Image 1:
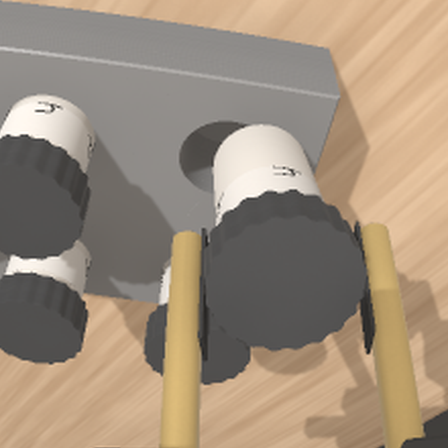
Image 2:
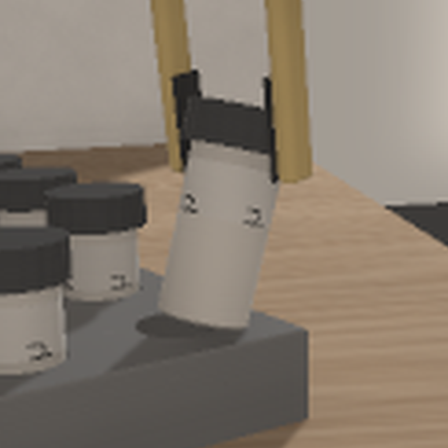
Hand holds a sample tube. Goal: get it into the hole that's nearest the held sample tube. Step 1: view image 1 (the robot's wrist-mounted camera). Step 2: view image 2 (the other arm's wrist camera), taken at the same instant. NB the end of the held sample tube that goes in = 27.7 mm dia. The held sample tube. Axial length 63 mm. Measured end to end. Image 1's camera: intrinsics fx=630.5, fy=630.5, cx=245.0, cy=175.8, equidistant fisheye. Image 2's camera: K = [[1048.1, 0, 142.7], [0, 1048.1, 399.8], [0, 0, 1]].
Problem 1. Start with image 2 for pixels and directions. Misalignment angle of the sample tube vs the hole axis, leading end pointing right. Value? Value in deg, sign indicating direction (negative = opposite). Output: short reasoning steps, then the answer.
Leading end at (201, 319)
50 mm back along its center line: (238, 152)
If it were straight, that would be at (196, 150)
The difference has a component of 41.9 px right
At about 3.48 px/mm, that's 41.9 / 3.48 = 12.0 mm
Its back end leans asin(12.0 / 50) = 14° that way, so its leading end points left
Answer: -14

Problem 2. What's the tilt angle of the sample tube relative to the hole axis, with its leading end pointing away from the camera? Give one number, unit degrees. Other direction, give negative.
-8

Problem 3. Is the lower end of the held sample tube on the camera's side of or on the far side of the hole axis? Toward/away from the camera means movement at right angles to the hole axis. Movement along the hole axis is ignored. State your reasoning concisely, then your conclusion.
Image 2: leading end at (201, 319), hole at (180, 324)
Image 1: leading end at (259, 167), hole at (226, 160)
Let g be the gap along the axis, d the offset away from image 2's camera, and s the offset to the right in image 2
s ≈ 6.7 mm
In image 2 it looks 1.3 mm out along the axis: 0.96 g + 0.28 d = 1.3
In image 1 it looks 9.9 mm across the axis (right is positive): -0.77 d + 0.64 s = 9.9
Solving: g = 3.5 mm, d = -7.3 mm
Answer: Camera's side
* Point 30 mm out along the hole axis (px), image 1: (224, 230)
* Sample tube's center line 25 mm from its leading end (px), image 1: (268, 205)
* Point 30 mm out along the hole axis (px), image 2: (176, 228)
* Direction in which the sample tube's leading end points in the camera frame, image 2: [-0.20, 0.95, 0.23]
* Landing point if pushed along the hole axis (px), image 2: (202, 330)
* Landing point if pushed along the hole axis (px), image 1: (259, 159)
